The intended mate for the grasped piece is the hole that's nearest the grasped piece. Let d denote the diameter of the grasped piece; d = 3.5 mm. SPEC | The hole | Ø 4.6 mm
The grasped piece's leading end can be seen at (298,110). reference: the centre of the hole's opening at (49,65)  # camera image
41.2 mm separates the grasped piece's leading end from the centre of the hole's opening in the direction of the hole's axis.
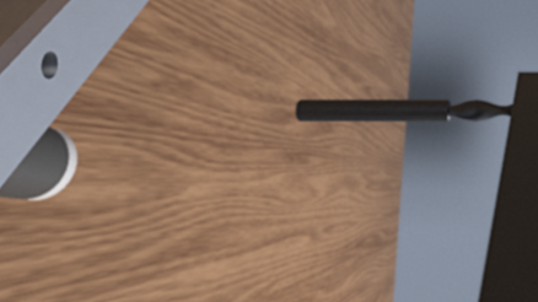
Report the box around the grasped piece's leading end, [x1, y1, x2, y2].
[294, 99, 301, 121]
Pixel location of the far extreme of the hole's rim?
(57,65)
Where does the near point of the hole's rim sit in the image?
(41,64)
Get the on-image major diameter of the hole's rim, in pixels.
28 px
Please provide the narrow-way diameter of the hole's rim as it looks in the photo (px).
17 px
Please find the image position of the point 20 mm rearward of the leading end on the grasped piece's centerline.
(421,110)
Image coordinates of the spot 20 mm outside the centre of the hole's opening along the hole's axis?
(173,70)
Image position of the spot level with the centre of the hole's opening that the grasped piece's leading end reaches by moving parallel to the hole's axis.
(40,99)
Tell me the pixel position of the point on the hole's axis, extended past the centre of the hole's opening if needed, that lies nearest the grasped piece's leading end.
(303,76)
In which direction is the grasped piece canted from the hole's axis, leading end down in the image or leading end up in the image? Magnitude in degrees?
Down, 2°
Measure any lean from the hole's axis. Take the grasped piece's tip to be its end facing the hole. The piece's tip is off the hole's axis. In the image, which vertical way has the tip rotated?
Down
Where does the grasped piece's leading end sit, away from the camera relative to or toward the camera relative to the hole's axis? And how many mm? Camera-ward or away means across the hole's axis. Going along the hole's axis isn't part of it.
Toward, 1.8 mm
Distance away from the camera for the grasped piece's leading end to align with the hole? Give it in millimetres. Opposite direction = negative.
1.8
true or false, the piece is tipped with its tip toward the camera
false
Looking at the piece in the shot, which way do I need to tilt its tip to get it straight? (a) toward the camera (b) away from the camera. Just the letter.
a
